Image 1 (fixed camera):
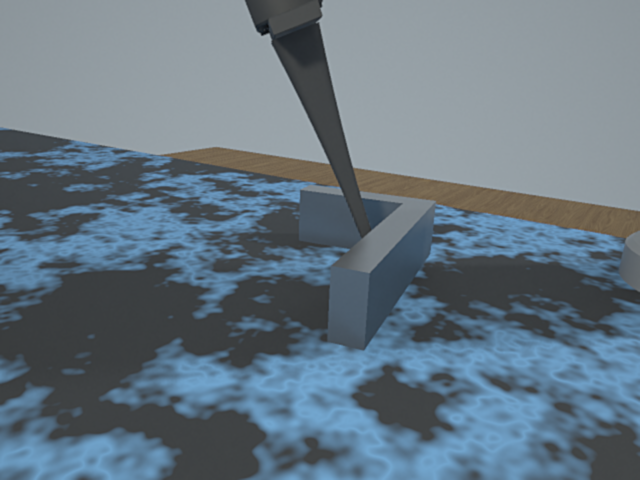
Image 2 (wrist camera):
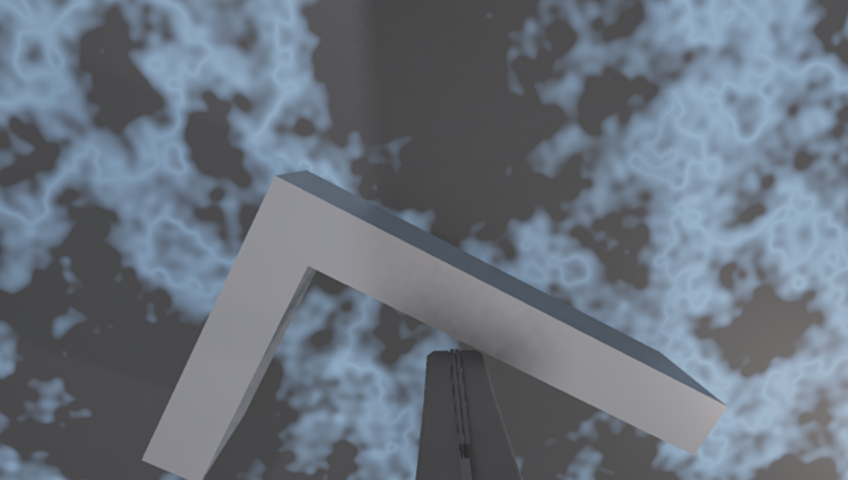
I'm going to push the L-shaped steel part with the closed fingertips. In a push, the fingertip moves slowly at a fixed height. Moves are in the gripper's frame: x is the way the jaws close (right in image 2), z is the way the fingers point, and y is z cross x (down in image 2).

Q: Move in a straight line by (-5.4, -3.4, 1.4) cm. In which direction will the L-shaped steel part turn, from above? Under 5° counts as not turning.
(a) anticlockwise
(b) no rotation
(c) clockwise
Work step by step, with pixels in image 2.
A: The push goes from (454, 356) to (227, 214).
In image 2, it goes mostly left.
The center of mass is at (405, 316). Projected to the push's height, it's at (405, 327).
The push's line passes through the center of mass.
Pushing left, through the center of mass, slides it with almost no turn.
Answer: b

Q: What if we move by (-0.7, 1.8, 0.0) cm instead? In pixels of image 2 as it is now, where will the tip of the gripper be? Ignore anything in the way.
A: (426, 402)
